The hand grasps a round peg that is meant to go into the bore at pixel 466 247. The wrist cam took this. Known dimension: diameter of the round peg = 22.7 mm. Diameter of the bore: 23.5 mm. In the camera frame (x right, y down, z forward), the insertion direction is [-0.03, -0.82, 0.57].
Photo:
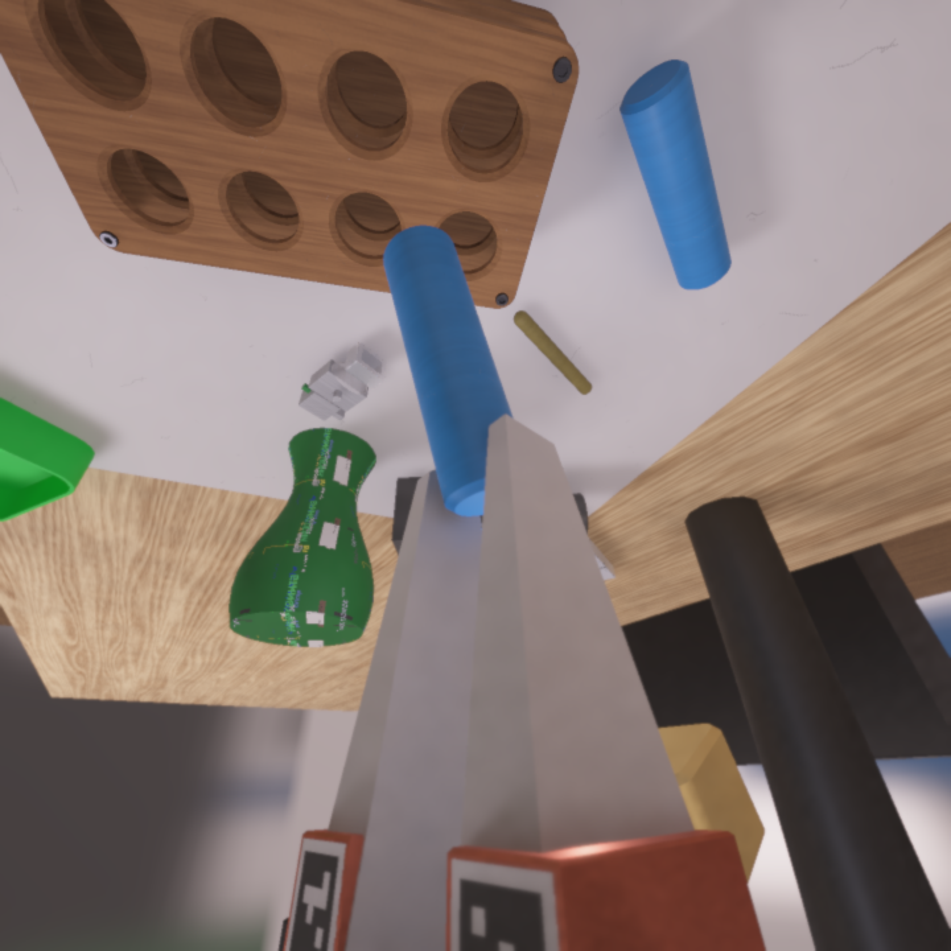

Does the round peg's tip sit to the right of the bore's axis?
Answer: no
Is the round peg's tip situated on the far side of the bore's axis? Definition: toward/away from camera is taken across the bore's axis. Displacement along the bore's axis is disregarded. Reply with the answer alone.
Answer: no
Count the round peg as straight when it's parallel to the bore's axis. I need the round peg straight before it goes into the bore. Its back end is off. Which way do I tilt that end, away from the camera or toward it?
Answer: Toward the camera.
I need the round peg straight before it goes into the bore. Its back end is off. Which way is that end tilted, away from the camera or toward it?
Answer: Away from the camera.
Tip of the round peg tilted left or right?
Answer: Left
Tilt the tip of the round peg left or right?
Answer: Right
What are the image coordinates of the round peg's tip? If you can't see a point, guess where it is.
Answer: (418, 254)
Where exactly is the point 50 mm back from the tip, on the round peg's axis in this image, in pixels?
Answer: (457, 385)
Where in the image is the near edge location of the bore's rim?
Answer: (468, 214)
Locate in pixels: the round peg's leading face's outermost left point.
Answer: (388, 257)
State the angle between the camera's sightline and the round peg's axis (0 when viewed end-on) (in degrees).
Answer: 41.0°
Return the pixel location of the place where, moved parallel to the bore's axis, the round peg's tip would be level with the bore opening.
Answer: (422, 211)
